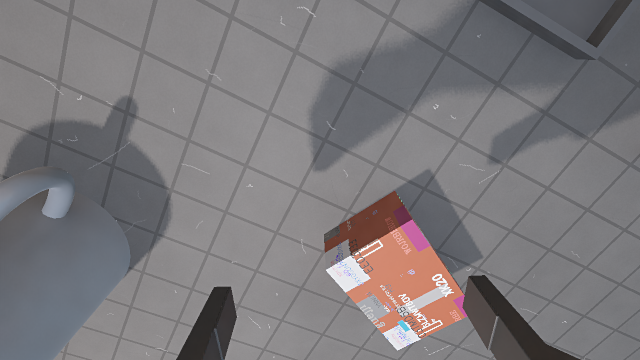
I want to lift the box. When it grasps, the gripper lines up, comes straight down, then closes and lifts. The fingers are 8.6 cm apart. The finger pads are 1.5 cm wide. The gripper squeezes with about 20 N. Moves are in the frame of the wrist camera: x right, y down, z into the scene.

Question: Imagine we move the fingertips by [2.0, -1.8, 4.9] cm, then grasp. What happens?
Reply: It slips out as the fingers close.

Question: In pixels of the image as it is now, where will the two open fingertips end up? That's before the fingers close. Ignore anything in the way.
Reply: [297, 229] and [457, 223]

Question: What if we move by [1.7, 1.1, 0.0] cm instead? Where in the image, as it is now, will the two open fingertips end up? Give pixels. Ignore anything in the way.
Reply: [279, 332] and [509, 322]

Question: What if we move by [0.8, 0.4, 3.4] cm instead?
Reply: [271, 280] and [448, 273]
